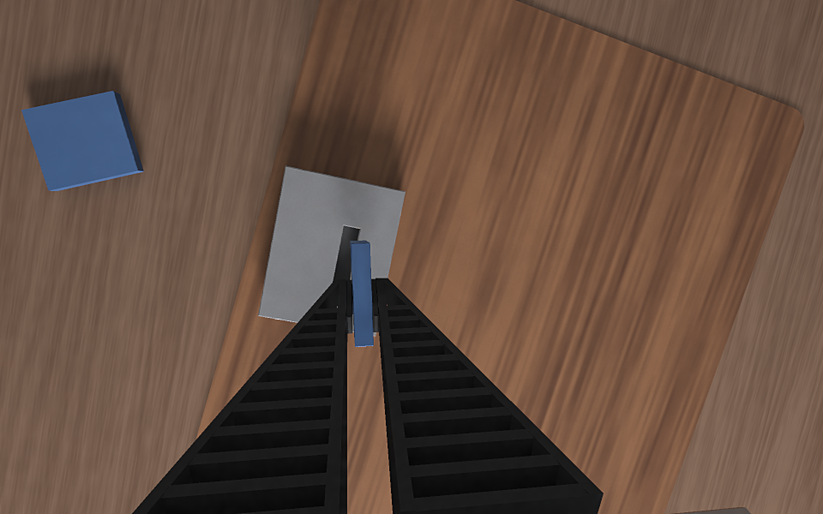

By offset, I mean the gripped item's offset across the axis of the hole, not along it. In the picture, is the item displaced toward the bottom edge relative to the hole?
Yes
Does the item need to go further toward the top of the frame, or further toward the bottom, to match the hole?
Further toward the top
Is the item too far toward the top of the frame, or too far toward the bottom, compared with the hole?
Too far toward the bottom
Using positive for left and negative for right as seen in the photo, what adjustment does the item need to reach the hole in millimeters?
+6 mm
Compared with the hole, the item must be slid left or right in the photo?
Left
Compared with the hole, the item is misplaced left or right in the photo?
Right
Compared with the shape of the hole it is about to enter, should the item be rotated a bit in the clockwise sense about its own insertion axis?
Yes
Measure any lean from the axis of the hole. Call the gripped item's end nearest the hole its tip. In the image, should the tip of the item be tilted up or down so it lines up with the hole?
up
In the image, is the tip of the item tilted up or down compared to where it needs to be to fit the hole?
down
